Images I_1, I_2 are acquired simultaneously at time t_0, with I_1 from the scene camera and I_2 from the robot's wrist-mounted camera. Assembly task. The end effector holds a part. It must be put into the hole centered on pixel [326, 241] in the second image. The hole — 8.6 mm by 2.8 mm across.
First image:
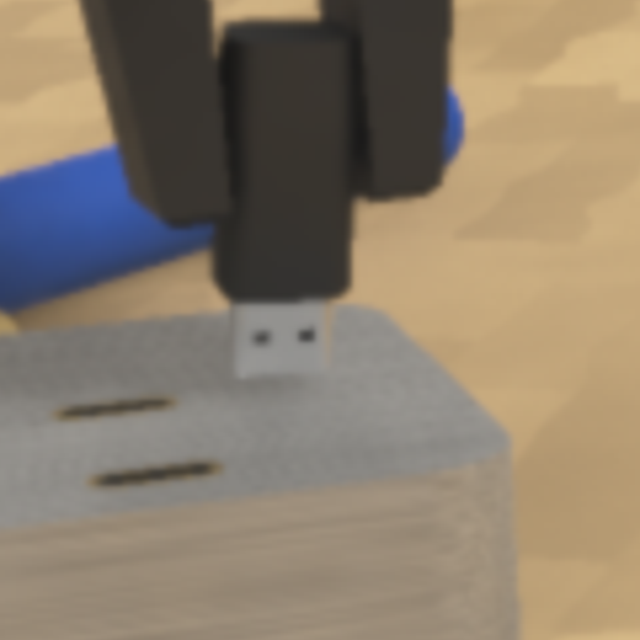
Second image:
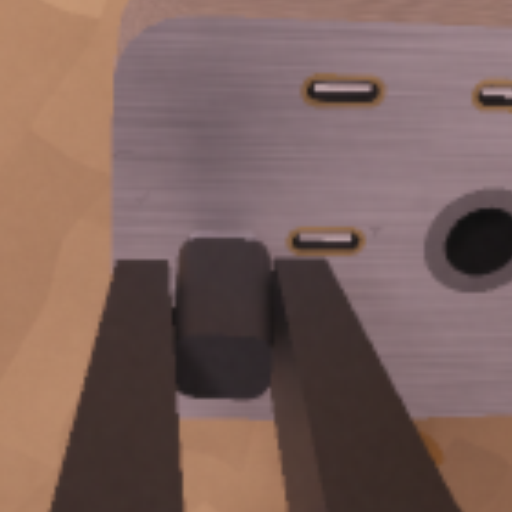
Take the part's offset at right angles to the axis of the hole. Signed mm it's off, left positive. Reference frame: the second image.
12 mm
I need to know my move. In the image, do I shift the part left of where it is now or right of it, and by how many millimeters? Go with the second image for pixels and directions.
Right of it, 12 mm
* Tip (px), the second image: (224, 240)
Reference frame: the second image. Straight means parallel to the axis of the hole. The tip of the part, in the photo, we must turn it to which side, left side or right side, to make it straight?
left
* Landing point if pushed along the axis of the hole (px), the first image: (280, 392)
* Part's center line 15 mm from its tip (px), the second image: (223, 300)
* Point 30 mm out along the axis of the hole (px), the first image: (90, 38)
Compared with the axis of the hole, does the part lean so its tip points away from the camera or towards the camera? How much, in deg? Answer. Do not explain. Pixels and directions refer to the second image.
6.5° away
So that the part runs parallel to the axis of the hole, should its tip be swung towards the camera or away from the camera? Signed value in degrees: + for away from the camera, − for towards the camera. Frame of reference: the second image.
-6.5
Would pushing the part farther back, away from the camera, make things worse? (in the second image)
No
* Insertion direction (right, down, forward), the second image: [-0.01, -0.41, 0.91]
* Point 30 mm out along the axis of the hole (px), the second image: (362, 398)
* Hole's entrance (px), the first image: (115, 408)
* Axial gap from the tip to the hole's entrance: 2 mm
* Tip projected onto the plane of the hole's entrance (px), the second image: (223, 232)
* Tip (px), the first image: (279, 371)
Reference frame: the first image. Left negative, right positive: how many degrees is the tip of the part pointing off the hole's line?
-4.4°
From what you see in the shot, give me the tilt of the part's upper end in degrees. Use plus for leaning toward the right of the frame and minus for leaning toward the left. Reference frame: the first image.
4.4°
